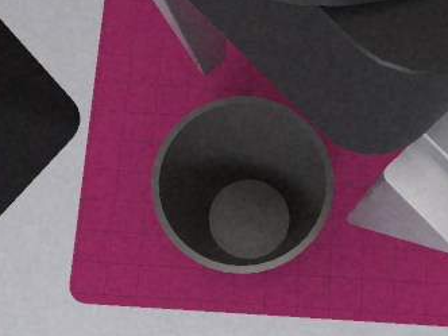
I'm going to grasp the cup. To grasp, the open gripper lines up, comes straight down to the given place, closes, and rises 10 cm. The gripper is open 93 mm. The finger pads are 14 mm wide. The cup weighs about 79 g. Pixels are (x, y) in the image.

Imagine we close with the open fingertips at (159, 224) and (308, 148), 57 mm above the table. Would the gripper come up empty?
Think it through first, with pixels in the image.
Way in: clear.
The fingers overlap it by 43 mm from their tips.
Width at the pads: 84 mm
Once gripped, the pads press on it head-on.
Weight: about 79 g
Center of mass: (246, 205), 10 mm horizontally from the middle of where it's gripped
The pads can hold that.
Answer: No
